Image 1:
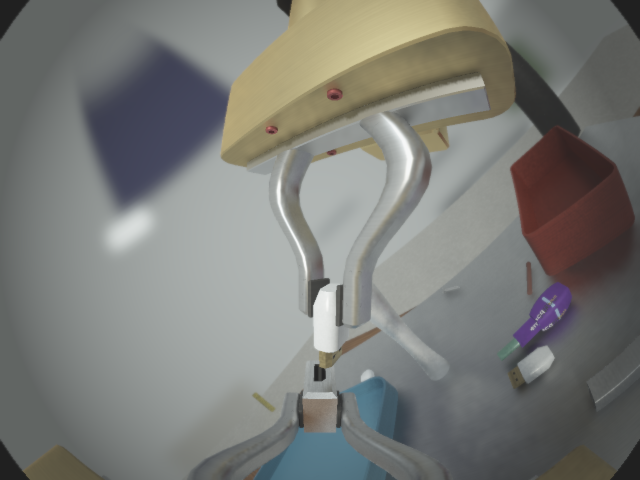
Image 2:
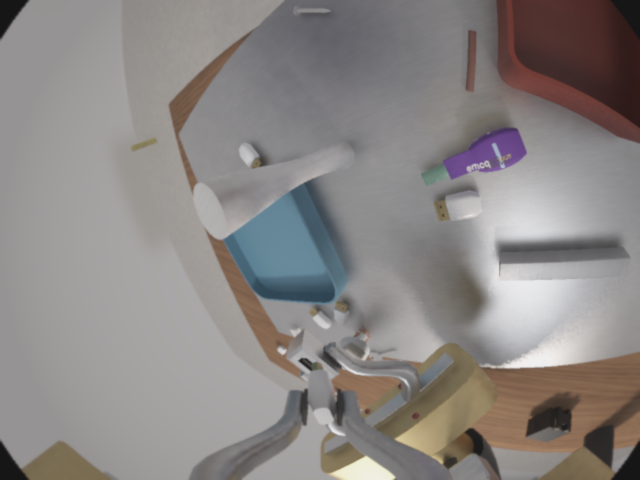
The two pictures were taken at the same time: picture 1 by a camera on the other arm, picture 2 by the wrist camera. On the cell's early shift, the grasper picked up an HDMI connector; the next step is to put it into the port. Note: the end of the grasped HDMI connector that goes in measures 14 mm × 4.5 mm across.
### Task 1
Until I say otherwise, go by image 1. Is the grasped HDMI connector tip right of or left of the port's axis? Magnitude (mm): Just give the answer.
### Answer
Right, 5.1 mm

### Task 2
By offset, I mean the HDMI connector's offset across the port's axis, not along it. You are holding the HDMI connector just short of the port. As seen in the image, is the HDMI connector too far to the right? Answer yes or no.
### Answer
Yes

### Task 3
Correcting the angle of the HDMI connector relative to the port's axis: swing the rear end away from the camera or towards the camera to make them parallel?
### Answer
Away

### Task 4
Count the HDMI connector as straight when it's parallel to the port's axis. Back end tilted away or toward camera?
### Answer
toward

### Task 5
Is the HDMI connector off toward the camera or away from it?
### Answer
toward

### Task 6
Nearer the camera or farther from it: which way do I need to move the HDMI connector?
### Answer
Farther from it.

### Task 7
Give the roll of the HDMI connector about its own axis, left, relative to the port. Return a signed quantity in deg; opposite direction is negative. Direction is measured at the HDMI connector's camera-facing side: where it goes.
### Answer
28

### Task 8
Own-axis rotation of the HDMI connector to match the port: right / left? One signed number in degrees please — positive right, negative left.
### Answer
28

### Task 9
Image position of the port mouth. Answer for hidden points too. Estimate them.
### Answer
(319, 372)

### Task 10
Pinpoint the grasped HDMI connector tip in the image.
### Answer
(332, 359)

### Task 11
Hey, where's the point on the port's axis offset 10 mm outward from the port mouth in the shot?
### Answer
(319, 353)

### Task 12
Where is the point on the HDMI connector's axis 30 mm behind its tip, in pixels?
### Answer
(332, 293)

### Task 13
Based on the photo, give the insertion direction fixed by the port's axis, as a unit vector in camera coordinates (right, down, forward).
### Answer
[0.00, 1.00, 0.03]

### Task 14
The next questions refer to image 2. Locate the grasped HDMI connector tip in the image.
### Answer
(319, 371)

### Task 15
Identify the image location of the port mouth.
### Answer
(310, 366)

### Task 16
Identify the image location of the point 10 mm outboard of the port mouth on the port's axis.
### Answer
(309, 376)

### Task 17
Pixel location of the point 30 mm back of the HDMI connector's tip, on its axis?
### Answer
(323, 412)

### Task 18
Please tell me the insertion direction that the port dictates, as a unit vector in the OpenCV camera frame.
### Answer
[-0.01, -0.04, 1.00]

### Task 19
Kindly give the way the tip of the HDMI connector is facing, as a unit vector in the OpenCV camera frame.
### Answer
[-0.05, -0.10, 0.99]

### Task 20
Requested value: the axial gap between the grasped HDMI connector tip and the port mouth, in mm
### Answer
8.0 mm

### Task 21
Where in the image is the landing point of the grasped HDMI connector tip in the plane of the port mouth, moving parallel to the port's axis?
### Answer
(319, 363)

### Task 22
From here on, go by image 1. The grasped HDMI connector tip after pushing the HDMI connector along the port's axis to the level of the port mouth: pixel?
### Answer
(331, 375)

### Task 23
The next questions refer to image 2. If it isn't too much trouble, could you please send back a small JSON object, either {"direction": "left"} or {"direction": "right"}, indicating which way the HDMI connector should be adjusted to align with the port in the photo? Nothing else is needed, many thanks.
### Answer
{"direction": "left"}

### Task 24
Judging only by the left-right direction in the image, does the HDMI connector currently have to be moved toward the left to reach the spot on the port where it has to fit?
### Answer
Yes
